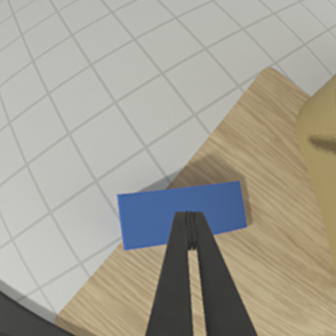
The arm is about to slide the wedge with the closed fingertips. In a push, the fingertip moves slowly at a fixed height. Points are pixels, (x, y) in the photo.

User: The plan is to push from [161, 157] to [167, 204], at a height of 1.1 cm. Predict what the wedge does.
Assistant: It slides along with almost no turn.

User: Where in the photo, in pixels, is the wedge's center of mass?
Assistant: [169, 216]

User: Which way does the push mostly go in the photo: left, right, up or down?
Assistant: down
